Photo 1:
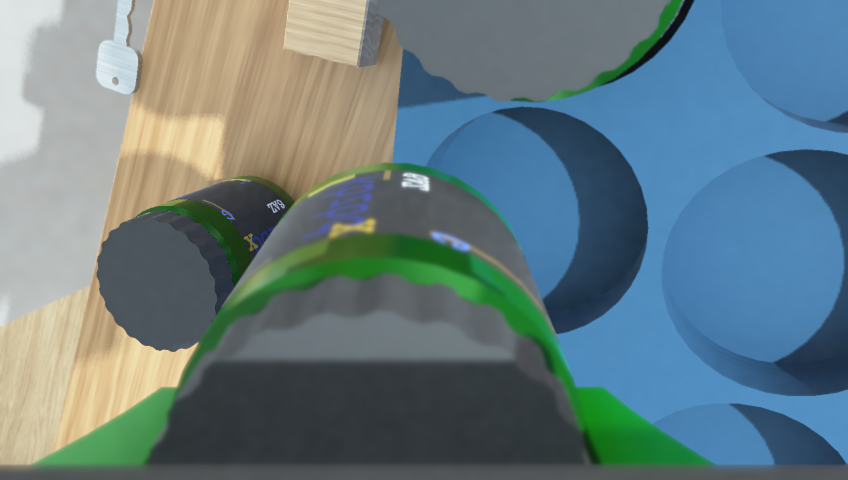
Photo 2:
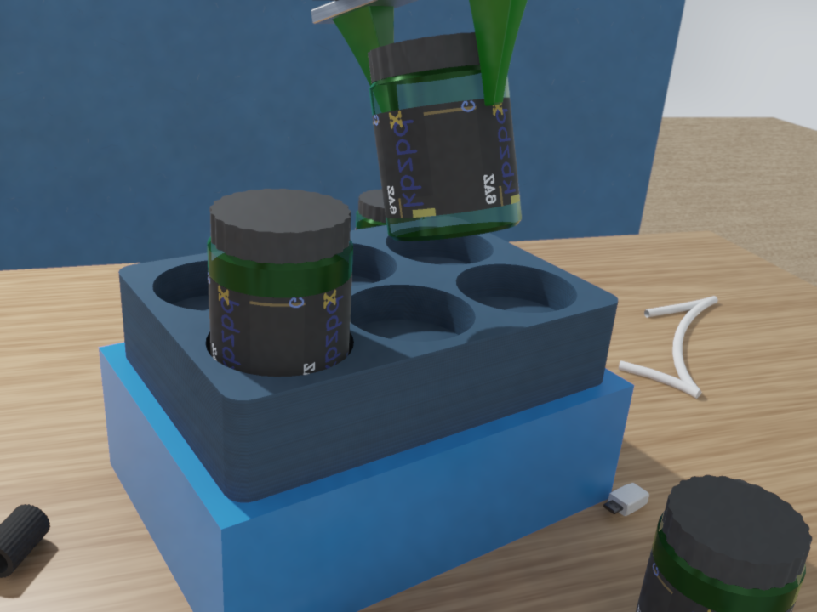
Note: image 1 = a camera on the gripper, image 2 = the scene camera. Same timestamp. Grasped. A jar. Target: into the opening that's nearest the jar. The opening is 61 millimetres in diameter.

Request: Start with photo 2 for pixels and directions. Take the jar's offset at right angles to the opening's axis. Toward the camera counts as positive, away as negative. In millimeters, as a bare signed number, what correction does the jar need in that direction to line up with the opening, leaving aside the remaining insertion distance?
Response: -11.0

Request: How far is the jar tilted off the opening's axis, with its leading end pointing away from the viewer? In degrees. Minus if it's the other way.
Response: -14

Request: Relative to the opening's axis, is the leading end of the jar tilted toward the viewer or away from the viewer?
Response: toward

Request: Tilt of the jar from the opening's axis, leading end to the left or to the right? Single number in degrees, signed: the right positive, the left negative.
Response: 12

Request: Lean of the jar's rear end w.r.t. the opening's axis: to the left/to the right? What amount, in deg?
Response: left, 12°

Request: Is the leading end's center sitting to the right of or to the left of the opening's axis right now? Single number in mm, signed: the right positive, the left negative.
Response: 16.9

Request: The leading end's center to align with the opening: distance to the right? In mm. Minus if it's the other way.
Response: -16.9
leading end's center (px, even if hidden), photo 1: [394, 291]
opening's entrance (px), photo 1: [525, 226]
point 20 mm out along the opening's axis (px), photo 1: [508, 247]
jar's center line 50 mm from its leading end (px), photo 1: [382, 409]
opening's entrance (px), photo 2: [409, 311]
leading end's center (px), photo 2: [455, 231]
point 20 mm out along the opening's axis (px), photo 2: [412, 270]
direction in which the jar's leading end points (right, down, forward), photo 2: [0.13, 0.97, 0.18]
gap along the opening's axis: 44.4 mm
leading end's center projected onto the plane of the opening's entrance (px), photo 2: [445, 324]
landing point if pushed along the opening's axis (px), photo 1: [451, 236]
